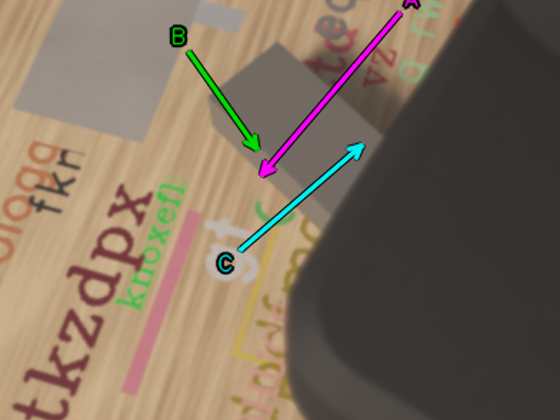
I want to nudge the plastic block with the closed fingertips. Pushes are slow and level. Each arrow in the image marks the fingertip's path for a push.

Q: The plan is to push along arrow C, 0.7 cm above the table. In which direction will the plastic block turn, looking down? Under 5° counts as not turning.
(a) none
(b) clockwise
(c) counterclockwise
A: c
